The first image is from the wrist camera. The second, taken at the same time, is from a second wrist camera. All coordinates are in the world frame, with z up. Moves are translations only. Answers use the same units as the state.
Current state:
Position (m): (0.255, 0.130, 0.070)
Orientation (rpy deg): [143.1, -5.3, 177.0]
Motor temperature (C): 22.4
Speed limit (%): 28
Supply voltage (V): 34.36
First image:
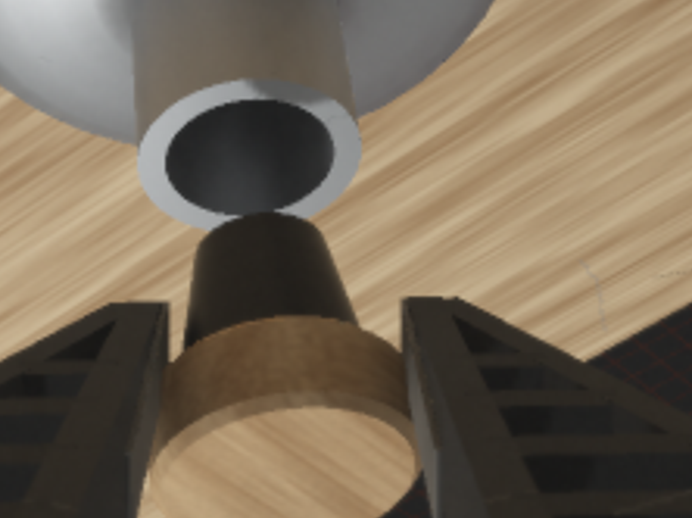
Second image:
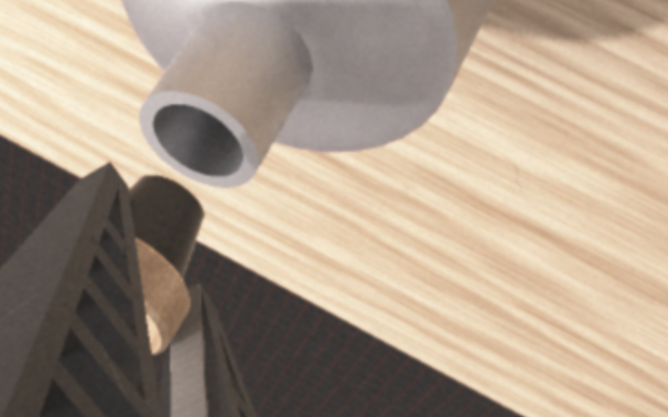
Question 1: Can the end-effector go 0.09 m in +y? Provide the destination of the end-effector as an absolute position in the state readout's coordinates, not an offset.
(0.255, 0.220, 0.070)
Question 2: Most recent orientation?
[143.1, -5.3, 177.0]
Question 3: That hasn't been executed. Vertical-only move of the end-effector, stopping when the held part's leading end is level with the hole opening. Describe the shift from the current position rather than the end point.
(0.000, 0.000, -0.016)
